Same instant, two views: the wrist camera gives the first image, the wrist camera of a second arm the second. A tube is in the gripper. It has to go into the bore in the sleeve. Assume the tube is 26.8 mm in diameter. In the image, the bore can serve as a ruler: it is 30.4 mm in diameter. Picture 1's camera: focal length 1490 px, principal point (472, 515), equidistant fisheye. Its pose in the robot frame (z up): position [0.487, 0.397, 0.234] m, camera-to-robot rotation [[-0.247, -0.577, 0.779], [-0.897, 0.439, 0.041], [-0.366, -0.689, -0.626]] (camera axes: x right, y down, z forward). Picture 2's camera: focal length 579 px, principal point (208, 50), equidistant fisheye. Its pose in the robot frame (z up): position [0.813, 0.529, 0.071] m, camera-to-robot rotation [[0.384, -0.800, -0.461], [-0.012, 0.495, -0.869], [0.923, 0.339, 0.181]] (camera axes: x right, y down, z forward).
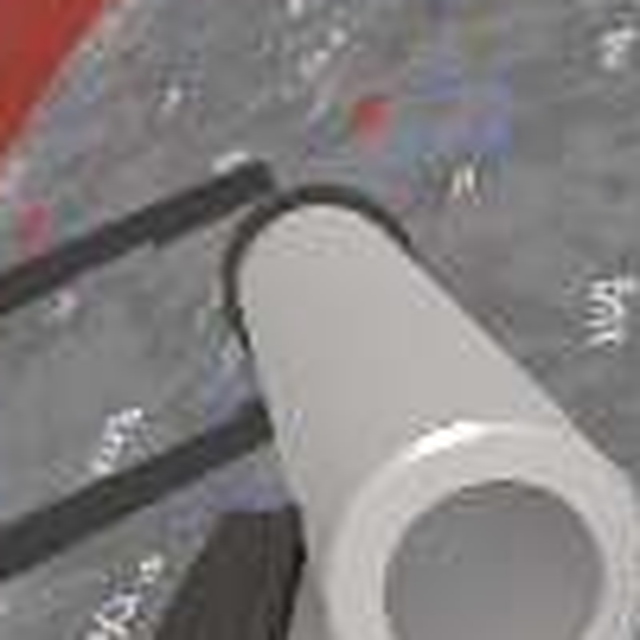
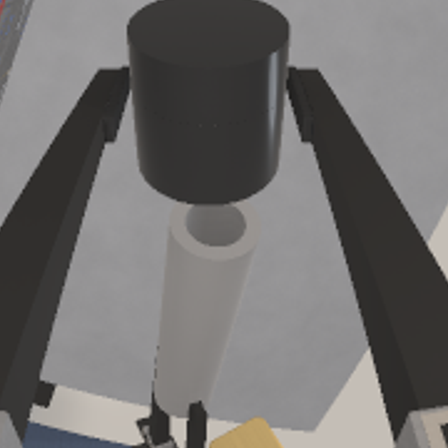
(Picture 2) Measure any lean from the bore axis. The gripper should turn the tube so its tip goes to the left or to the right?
So the tip goes to the left.
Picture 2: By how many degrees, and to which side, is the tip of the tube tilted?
6° to the right
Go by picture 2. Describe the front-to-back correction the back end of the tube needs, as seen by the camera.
Leaning toward the camera
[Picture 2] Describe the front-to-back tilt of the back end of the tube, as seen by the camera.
Leaning away from the camera
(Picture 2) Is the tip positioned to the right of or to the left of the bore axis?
Right
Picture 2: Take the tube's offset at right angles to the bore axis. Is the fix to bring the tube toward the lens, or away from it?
Toward the lens, 1.7 mm.
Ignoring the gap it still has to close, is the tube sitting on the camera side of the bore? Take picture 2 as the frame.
No
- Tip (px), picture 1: (321, 287)
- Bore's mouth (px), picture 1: (320, 284)
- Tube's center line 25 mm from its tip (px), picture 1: (339, 317)
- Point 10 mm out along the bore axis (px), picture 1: (319, 290)
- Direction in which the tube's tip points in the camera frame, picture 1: [-0.20, -0.32, 0.92]
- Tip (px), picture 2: (215, 222)
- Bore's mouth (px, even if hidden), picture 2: (208, 156)
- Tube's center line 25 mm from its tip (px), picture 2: (206, 270)
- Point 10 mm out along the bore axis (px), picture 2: (208, 184)
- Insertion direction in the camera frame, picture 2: [0.00, -0.87, -0.50]
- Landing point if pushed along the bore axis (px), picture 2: (216, 151)
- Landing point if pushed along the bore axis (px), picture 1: (323, 269)
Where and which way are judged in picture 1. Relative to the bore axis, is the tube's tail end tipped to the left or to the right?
Right
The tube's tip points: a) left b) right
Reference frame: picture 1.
a
